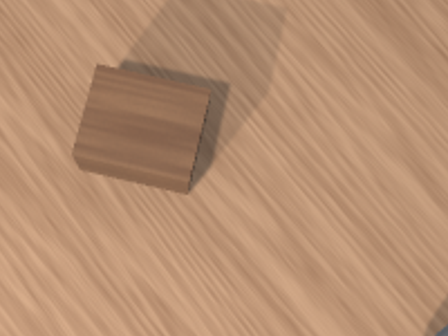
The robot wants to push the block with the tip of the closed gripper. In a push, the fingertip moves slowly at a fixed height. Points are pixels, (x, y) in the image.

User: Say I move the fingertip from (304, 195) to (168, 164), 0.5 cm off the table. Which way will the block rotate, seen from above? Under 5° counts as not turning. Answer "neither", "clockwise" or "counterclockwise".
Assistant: clockwise
